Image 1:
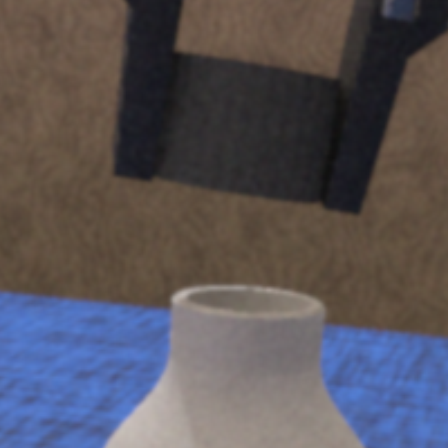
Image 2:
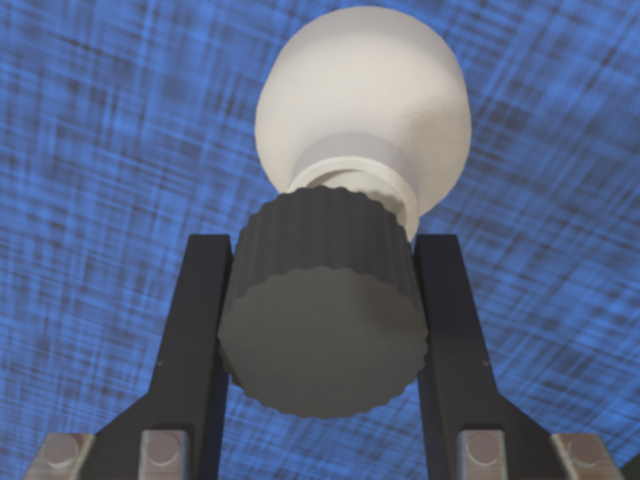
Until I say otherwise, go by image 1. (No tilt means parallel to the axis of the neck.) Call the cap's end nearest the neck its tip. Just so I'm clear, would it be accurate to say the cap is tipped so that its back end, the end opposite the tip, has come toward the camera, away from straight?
No
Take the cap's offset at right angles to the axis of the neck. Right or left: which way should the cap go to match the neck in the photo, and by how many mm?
Right, 4.7 mm
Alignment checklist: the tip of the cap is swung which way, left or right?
left
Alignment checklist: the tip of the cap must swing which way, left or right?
right
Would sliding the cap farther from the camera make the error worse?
Yes
